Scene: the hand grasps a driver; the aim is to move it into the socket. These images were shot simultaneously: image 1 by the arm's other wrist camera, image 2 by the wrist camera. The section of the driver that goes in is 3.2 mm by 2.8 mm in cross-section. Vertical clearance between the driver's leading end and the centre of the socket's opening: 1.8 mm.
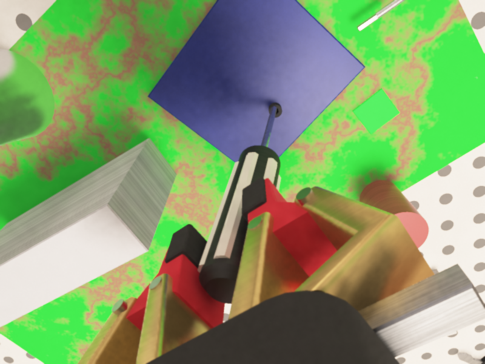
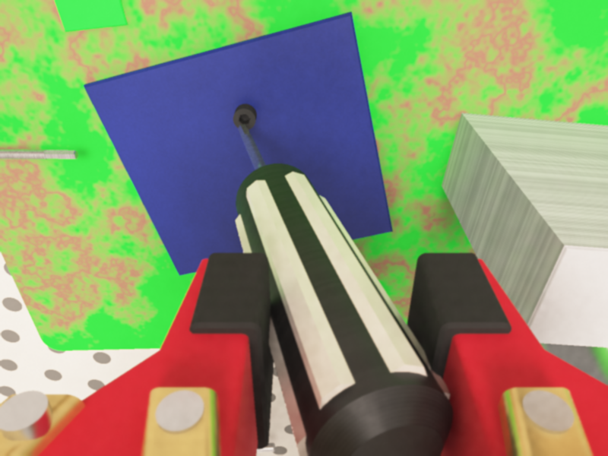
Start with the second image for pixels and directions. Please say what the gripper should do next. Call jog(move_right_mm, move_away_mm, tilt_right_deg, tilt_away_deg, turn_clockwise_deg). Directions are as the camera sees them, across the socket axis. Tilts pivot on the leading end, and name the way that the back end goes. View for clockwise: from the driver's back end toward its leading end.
jog(-0.3, -2.2, -13, 7, -14)
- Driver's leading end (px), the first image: (274, 108)
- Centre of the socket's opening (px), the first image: (275, 111)
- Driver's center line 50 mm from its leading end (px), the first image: (260, 160)
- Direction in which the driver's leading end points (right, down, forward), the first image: [0.18, -0.60, 0.78]
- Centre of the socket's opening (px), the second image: (244, 119)
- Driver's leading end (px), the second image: (242, 128)
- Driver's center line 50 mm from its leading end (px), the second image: (273, 195)
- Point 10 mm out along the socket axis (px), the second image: (240, 131)
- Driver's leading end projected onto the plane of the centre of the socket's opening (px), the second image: (243, 126)
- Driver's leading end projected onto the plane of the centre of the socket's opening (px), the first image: (273, 107)

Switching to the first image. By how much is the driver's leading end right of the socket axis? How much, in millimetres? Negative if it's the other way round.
-0.4
